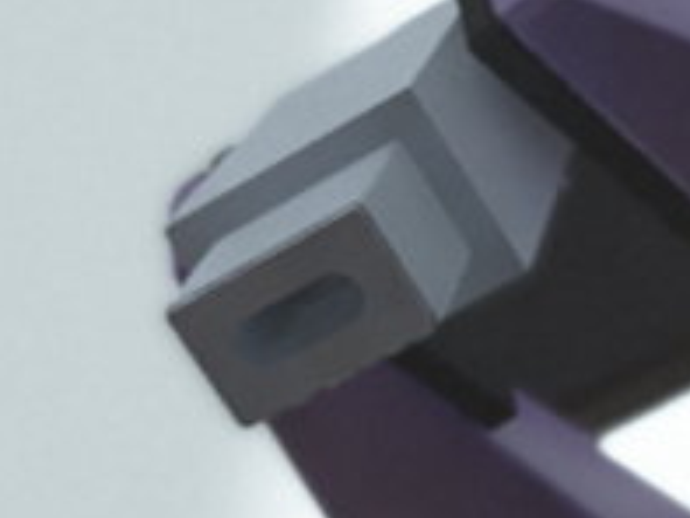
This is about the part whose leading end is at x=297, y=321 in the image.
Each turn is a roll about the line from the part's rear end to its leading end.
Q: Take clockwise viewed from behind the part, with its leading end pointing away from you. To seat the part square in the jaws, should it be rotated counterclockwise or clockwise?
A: clockwise
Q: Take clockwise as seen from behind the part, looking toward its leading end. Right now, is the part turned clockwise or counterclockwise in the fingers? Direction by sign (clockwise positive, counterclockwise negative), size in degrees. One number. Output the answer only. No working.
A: -6
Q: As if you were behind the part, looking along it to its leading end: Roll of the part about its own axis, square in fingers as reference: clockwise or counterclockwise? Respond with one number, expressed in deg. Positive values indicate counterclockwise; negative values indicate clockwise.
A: 6
